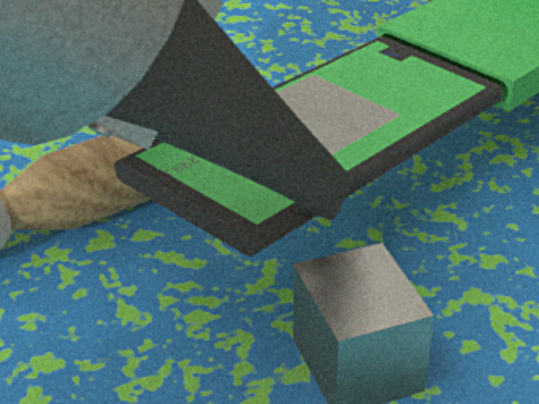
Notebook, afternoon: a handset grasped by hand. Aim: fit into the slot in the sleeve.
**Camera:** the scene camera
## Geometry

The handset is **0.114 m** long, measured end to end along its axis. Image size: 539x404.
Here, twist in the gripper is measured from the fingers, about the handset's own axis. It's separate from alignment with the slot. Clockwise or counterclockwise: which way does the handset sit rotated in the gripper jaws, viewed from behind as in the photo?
Clockwise

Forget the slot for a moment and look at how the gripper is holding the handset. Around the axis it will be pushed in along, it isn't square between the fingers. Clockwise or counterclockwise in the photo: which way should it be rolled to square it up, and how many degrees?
counterclockwise, 9 degrees

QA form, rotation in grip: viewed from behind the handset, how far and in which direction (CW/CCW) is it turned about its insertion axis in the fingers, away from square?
9° CW
